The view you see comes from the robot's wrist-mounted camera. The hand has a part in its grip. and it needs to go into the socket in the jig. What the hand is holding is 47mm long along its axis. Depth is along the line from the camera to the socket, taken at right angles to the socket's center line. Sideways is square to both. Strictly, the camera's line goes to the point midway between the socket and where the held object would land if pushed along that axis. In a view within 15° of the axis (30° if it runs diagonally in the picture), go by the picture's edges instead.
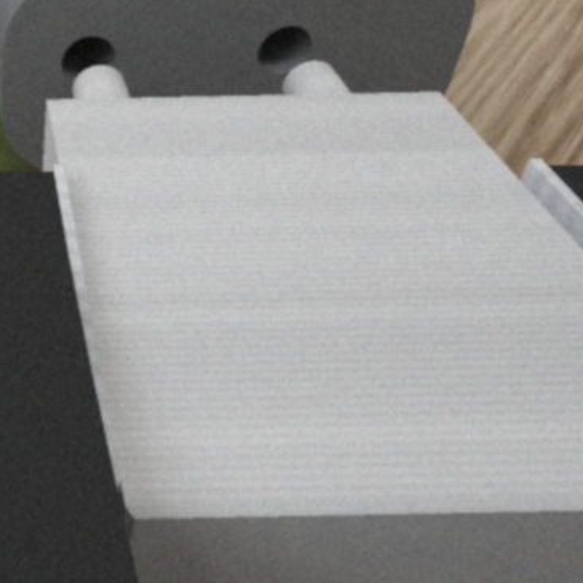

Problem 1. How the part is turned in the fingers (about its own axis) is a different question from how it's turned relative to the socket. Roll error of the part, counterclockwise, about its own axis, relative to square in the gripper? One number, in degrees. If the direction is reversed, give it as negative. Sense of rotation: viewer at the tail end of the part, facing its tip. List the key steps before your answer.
Across its tip, its midline runs from (72, 85) to (331, 80)
Square in the fingers, that would run from (72, 85) to (331, 80)
So it's rolled about 0°
So: 0

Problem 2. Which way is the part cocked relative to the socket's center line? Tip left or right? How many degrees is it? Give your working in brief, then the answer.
Tip at (202, 82)
30 mm back along its center line: (317, 318)
If it were straight, that would be at (345, 320)
The difference has a component of 23.6 px left
At about 16.0 px/mm, that's 23.6 / 16.0 = 1.5 mm
Its tail end leans asin(1.5 / 30) = 3° that way, so its tip points right
So: 3 degrees right

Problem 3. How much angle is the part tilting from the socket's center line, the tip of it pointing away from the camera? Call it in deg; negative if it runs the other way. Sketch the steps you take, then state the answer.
Tip at (202, 82)
30 mm back along its center line: (317, 318)
If it were straight, that would be at (345, 320)
The difference has a component of 12.8 px closer to the camera
At about 9.85 px/mm, that's 12.8 / 9.85 = 1.3 mm
Its tail end leans asin(1.3 / 30) = 2° that way, so its tip points farther from the camera
So: 2

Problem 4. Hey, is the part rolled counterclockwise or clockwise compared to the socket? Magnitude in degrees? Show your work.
Across its tip, its midline runs from (72, 85) to (331, 80)
Matched to the socket, that would run from (72, 85) to (331, 80)
So it's rolled about 0°
So: 0 degrees

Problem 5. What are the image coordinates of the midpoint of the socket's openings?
(187, 55)

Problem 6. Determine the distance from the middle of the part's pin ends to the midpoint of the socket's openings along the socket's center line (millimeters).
4.9

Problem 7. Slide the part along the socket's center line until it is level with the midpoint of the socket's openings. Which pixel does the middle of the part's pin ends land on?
(186, 56)
